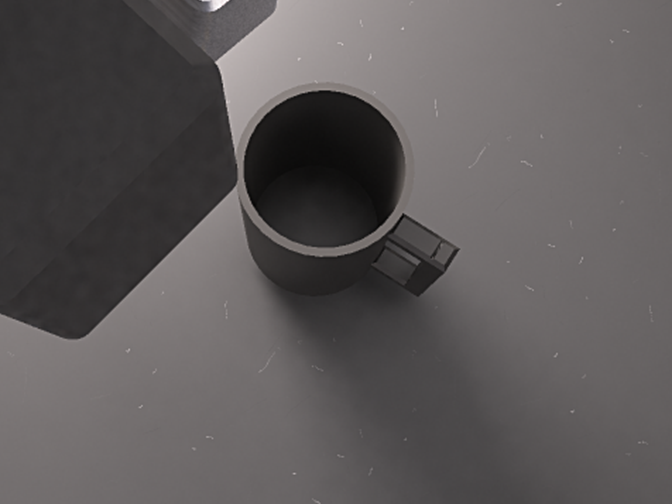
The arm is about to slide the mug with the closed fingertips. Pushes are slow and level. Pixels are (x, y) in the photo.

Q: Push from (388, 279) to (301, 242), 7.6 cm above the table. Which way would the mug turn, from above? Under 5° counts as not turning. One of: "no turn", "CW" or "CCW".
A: CW
